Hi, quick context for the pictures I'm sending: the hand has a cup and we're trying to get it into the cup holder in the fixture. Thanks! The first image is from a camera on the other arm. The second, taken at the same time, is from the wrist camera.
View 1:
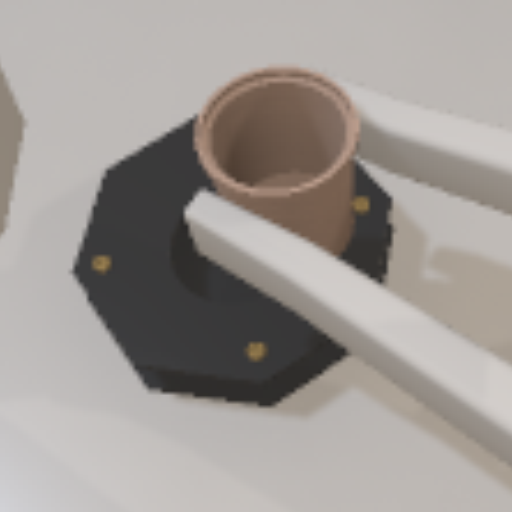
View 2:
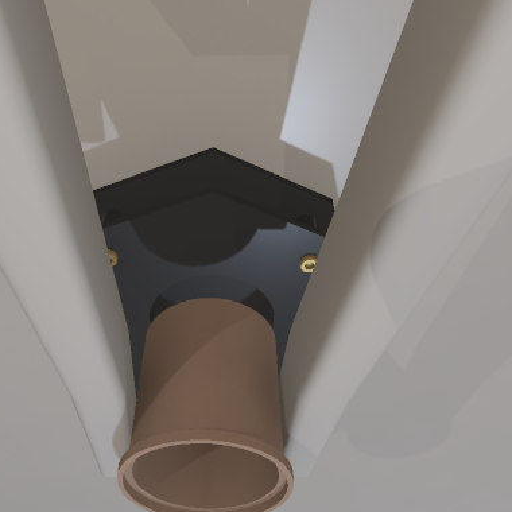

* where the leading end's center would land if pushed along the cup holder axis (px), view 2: (210, 266)
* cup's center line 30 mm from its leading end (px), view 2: (205, 471)
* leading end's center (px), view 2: (210, 345)
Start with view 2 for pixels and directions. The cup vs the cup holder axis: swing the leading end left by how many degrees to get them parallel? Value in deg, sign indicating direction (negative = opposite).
2
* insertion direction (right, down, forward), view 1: [0.05, 0.54, 0.84]
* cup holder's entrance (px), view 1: (234, 245)
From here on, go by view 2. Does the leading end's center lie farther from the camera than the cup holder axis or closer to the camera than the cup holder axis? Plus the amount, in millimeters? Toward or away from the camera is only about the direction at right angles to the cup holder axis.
closer, 18.5 mm
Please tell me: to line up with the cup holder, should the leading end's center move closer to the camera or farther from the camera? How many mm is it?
farther, 18.5 mm
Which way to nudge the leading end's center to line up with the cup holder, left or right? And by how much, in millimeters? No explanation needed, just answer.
right, 0.2 mm
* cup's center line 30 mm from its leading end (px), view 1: (278, 137)
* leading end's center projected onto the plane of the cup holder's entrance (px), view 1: (302, 274)
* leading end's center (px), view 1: (291, 221)
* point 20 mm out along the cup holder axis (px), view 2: (211, 385)
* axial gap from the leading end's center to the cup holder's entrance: 23.7 mm
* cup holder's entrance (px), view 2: (211, 323)
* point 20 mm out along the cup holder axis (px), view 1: (221, 200)
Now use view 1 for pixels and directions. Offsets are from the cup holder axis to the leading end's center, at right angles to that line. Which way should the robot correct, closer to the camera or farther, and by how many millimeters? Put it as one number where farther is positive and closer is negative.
+12.4 mm
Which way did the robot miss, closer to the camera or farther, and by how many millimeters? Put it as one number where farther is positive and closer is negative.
-12.4 mm
